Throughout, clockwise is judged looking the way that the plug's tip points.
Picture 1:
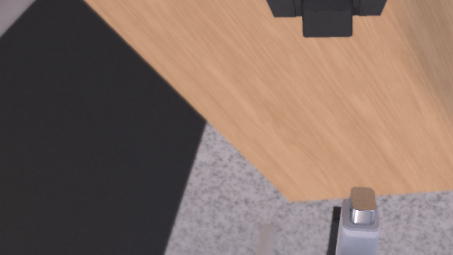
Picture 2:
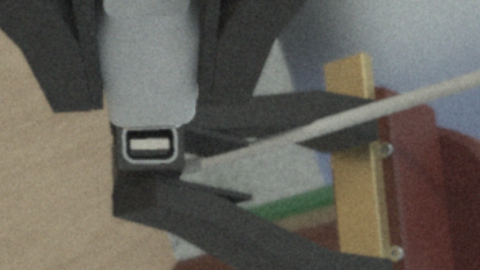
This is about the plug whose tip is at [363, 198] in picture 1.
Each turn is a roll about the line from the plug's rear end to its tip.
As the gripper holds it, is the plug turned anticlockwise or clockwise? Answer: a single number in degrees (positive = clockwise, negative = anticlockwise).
0
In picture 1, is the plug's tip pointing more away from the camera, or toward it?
Toward
